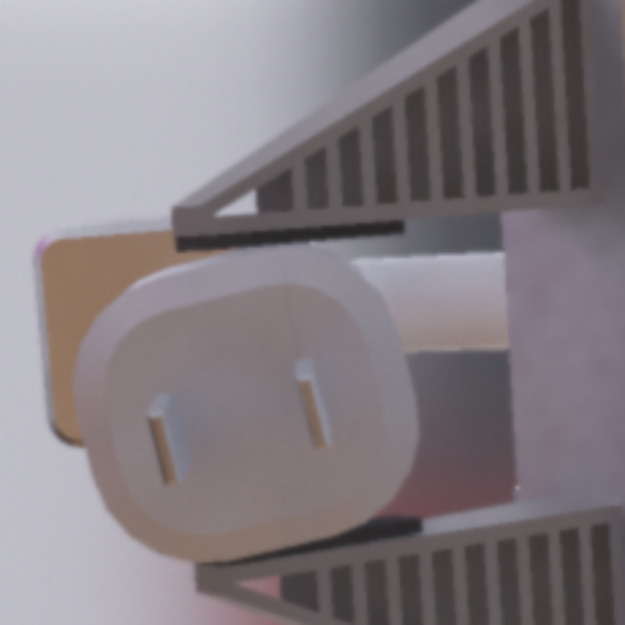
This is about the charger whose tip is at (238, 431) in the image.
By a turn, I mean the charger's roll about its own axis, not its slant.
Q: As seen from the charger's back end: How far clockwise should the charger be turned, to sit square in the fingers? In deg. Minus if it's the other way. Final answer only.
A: -11
